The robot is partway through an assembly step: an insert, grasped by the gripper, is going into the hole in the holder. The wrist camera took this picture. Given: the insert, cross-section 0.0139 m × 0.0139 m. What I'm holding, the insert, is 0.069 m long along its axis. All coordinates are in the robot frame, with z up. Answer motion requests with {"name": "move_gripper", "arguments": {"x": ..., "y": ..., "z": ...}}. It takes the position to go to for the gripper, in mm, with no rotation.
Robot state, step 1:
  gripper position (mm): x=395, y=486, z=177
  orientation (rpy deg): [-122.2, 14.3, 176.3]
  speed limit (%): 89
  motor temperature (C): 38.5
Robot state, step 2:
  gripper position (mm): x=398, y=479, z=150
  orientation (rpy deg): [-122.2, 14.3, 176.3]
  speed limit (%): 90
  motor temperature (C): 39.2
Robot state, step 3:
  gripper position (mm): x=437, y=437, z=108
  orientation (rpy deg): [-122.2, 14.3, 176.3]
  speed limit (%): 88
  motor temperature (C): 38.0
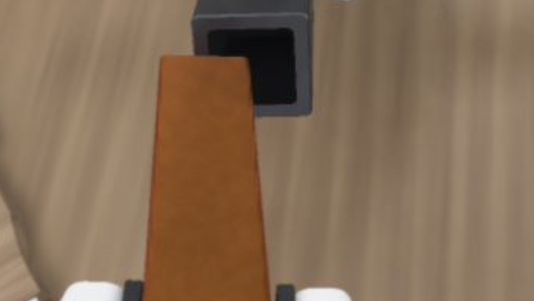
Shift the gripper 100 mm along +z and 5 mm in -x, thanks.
{"name": "move_gripper", "arguments": {"x": 432, "y": 437, "z": 208}}

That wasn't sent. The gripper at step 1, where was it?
x=395, y=486, z=177

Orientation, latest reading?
[-122.2, 14.3, 176.3]
